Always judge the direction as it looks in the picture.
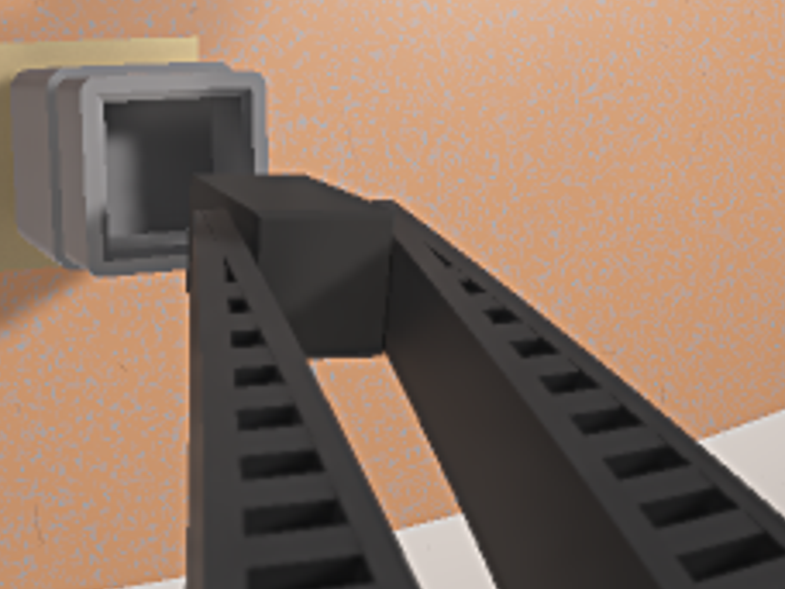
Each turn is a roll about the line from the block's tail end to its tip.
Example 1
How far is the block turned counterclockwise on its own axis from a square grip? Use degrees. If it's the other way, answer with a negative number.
-3
